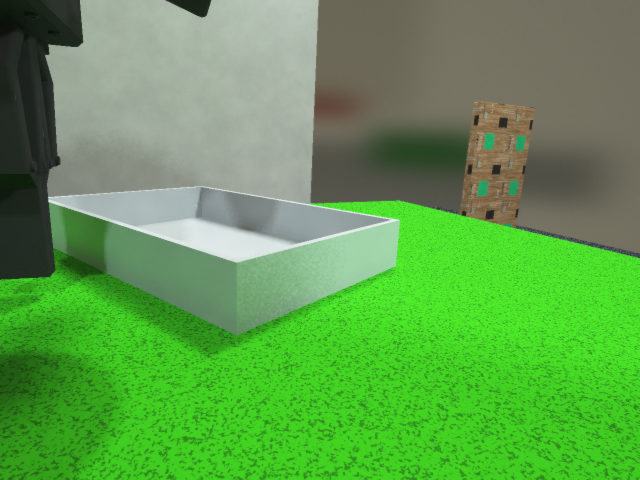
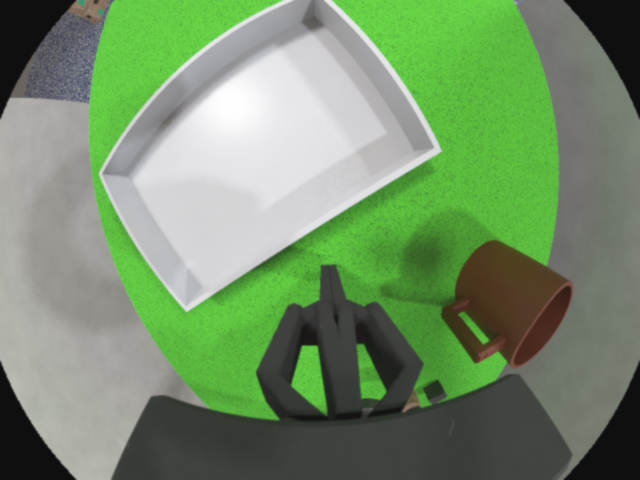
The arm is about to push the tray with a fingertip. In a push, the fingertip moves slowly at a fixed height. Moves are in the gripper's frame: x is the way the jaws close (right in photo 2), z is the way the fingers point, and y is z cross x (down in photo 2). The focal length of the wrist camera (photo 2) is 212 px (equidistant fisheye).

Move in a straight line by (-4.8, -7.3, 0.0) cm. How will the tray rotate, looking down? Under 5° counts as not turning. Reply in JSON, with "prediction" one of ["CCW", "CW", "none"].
{"prediction": "none"}

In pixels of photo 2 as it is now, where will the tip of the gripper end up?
(257, 178)

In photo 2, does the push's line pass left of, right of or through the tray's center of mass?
Through it
